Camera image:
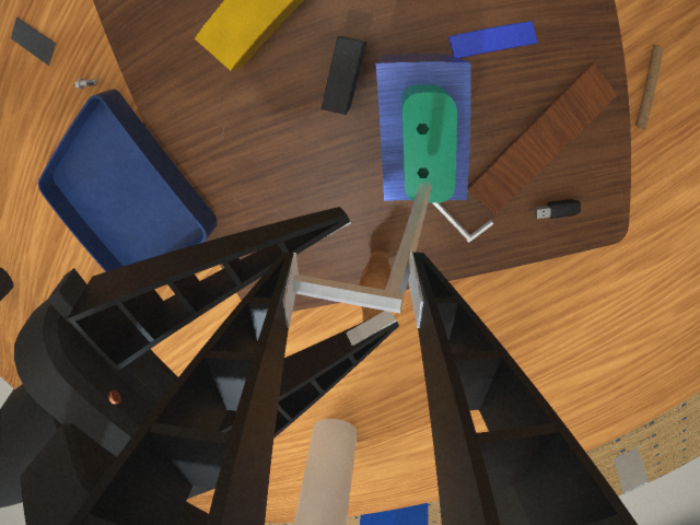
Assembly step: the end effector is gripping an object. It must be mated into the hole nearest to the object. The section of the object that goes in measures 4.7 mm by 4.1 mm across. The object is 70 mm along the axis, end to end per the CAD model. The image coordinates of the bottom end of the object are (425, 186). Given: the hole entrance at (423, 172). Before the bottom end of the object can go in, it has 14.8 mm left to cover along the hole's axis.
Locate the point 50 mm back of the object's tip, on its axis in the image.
(404, 259)
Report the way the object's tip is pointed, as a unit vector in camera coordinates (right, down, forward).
[0.28, -0.55, 0.79]
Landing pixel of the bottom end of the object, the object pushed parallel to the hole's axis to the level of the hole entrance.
(423, 172)
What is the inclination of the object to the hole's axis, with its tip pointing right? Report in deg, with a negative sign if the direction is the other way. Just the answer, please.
+10
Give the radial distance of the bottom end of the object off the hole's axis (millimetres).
0.0 mm
